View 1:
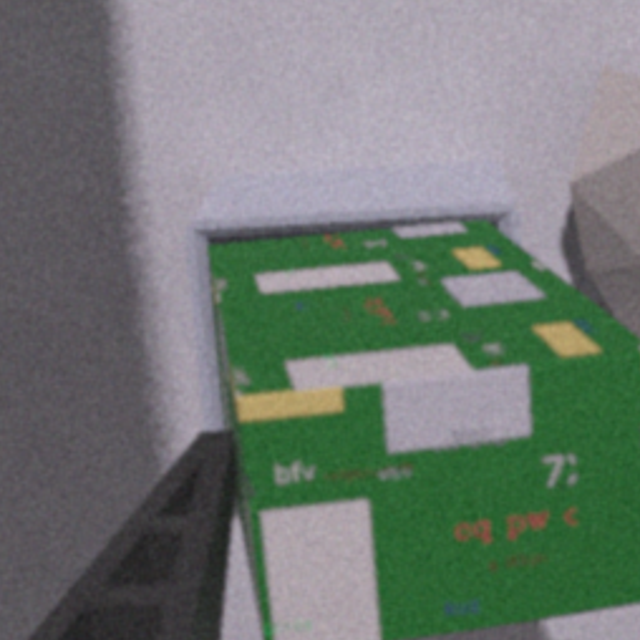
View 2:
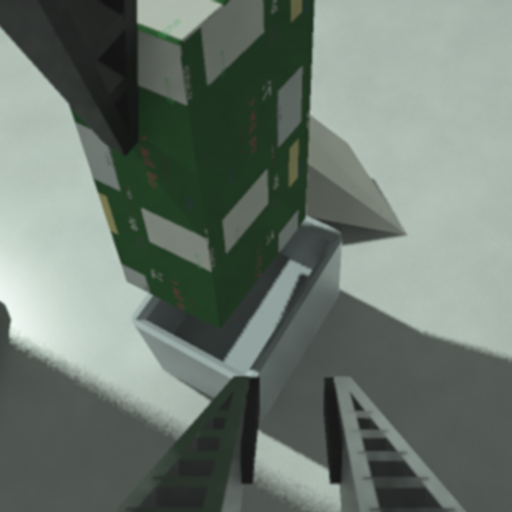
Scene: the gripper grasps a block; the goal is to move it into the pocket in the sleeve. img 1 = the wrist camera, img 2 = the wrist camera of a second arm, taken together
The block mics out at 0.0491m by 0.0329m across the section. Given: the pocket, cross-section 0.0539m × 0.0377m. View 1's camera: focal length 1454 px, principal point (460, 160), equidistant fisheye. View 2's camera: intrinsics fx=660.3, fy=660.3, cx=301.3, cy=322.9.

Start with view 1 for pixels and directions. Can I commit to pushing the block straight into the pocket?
Not yet. Swing the block's rear end 9 degrees left and 4 degrees away from the camera, pivoting on its tip. Shift the block 5.3 mm away from the camera. Then slide it straight in.
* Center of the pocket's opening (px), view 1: (358, 330)
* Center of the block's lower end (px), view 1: (354, 324)
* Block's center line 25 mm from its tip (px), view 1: (375, 362)
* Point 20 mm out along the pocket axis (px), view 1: (355, 365)
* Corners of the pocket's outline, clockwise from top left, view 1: (205, 239), (499, 223), (508, 417), (224, 432)
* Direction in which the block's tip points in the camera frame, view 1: [-0.21, -0.13, 0.97]
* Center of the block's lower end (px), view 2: (219, 249)
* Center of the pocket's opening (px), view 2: (239, 276)
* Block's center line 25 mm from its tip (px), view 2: (212, 191)
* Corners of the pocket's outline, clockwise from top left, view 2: (234, 192), (330, 238), (245, 372), (144, 317)
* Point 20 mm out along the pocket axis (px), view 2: (231, 245)
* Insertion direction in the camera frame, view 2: [0.03, 0.40, 0.92]
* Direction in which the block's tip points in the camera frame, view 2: [-0.02, 0.55, 0.83]
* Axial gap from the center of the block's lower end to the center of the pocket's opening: 13.2 mm
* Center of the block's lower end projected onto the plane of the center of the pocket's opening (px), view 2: (225, 269)
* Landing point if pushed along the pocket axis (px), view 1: (356, 303)
